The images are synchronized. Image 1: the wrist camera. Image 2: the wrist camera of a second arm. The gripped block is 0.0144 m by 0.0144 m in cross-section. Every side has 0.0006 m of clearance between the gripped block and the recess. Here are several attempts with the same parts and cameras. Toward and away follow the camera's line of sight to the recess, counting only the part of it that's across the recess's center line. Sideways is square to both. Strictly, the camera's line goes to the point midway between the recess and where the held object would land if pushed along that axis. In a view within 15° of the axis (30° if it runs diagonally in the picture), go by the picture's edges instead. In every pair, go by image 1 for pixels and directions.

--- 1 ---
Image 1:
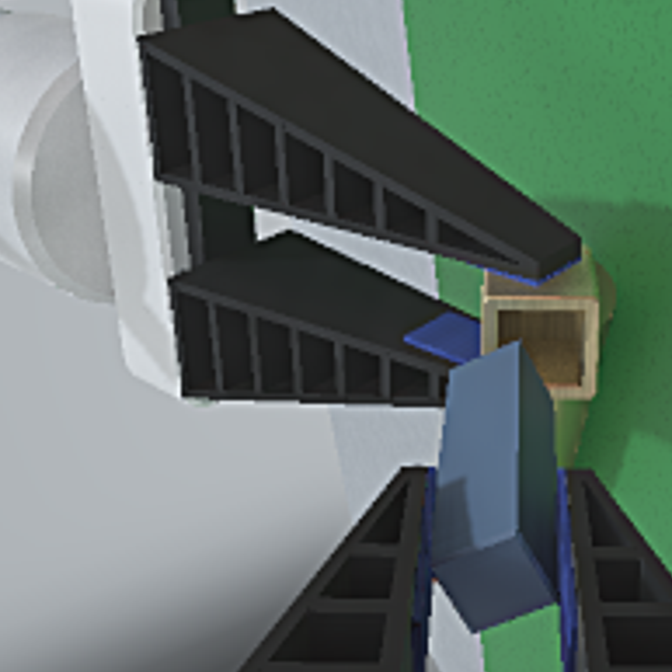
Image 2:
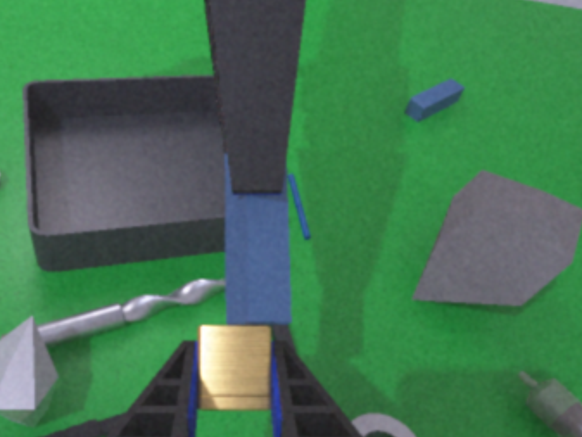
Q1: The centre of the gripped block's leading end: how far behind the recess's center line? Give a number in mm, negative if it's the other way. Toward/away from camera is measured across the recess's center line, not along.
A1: 7

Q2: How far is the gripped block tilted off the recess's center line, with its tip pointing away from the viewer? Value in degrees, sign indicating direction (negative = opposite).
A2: 1

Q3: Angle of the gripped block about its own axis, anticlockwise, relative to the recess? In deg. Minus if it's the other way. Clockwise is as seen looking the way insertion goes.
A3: 28

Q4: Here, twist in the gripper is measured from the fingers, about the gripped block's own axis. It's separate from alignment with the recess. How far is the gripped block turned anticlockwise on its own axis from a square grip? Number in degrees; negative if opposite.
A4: 28

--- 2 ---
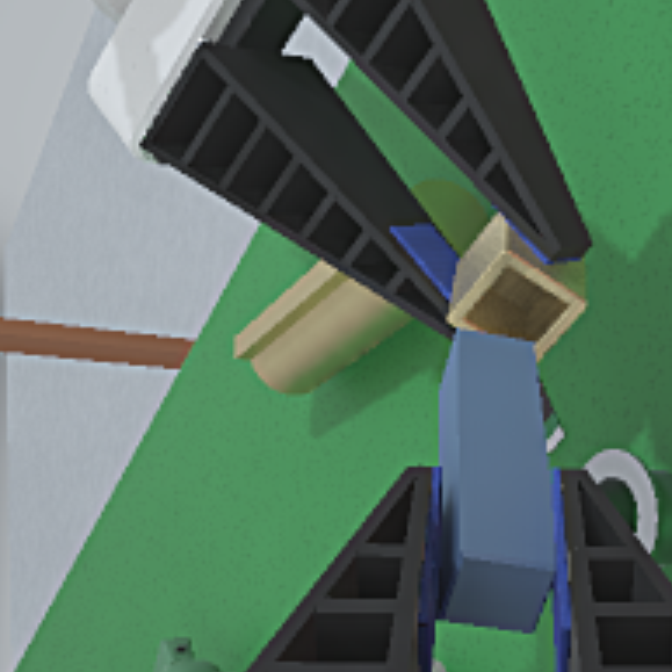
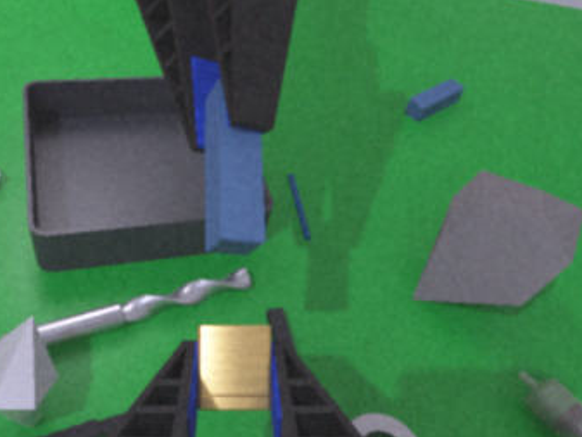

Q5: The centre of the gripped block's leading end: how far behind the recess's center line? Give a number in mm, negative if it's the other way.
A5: -3

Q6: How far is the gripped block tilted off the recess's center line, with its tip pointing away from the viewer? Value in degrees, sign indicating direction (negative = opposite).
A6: -2

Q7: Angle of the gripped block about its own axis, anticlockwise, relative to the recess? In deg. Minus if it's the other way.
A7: 21

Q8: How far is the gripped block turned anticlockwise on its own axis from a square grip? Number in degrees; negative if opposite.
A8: -14

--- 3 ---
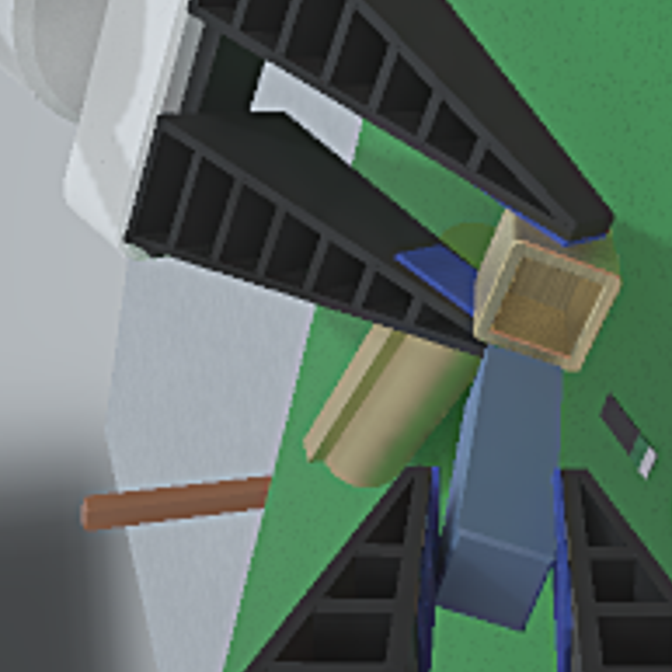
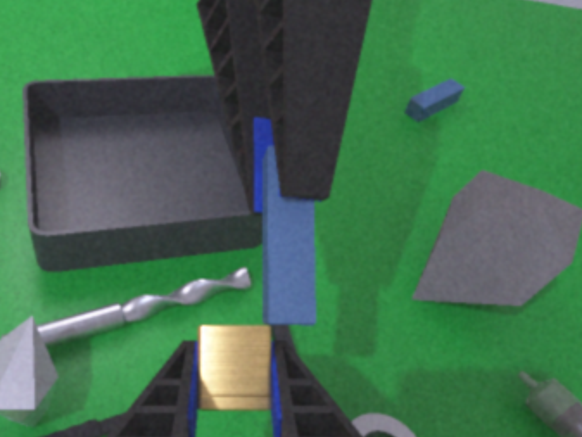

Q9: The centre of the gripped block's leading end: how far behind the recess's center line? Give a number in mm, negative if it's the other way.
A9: 15

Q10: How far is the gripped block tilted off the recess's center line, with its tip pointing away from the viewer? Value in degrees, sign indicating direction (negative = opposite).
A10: 1

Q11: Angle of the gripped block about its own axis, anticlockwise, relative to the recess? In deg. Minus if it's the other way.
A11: 4

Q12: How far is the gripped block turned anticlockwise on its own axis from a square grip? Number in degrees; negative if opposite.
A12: -17

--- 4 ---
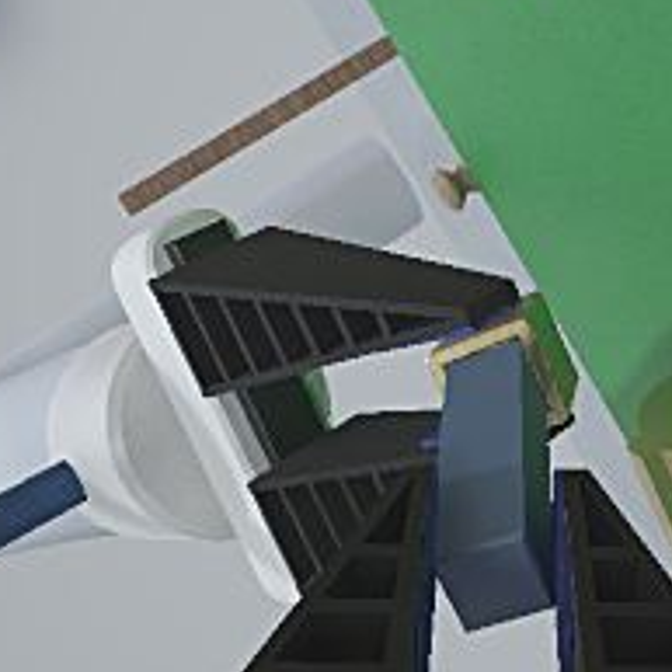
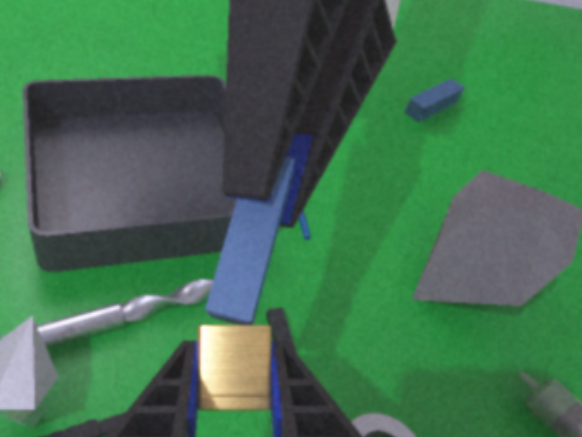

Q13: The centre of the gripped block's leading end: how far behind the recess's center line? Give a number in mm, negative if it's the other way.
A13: -2

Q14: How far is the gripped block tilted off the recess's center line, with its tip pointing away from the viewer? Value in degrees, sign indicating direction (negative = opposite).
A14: -9

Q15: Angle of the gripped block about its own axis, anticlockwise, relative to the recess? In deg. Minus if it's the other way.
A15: -4

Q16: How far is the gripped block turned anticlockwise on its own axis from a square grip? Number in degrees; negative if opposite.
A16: 21

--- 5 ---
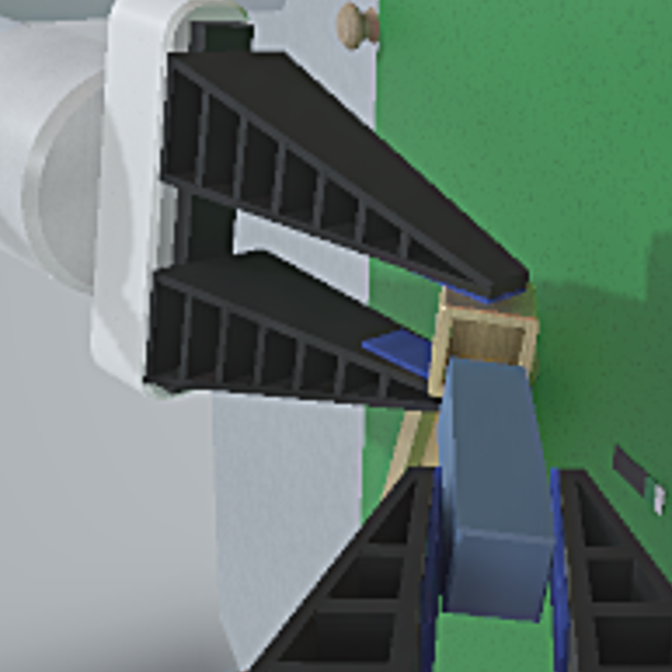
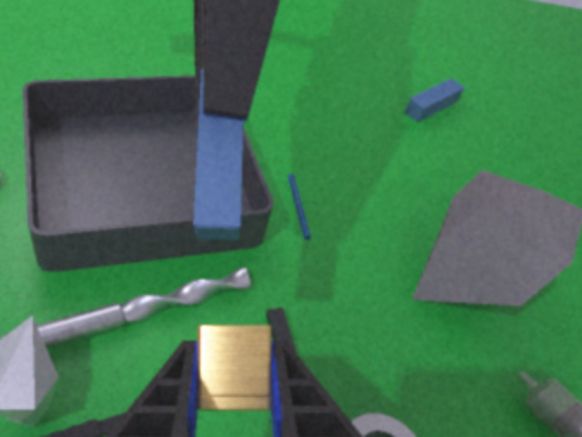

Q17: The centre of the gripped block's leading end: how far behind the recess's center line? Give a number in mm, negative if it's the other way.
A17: -6

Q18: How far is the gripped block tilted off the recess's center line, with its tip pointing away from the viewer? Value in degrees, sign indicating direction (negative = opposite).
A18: -2

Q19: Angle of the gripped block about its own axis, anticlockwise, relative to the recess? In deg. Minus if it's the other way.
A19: -1

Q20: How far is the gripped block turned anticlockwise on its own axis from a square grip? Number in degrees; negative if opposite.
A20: -10
